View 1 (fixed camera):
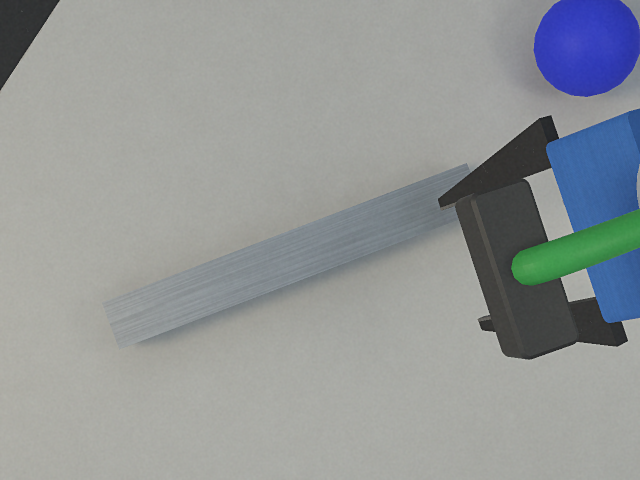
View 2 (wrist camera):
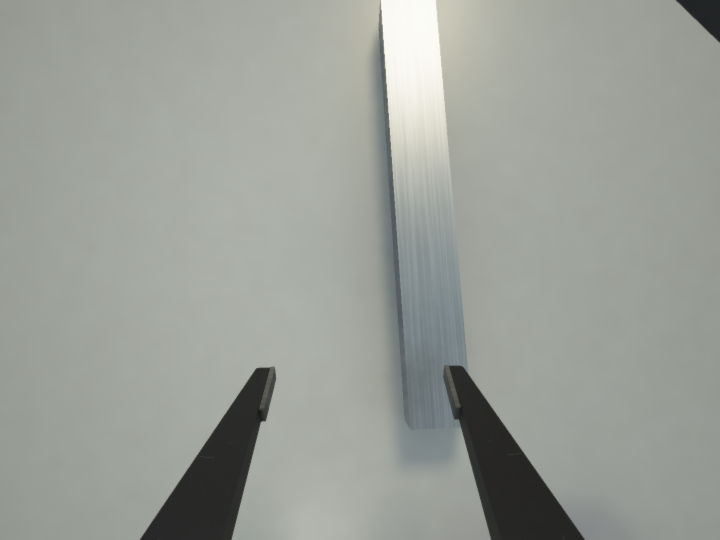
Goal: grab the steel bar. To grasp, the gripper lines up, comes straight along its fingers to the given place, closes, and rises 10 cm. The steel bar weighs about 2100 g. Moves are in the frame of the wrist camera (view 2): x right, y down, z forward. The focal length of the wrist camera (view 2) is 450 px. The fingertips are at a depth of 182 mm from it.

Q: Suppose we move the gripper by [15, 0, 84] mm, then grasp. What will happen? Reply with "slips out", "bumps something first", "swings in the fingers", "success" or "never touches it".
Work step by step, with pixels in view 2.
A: Open fingertips: [327, 340] and [442, 339]
Their height above the table: 11 mm
Way in: a finger hits the steel bar at [452, 370].
Answer: bumps something first
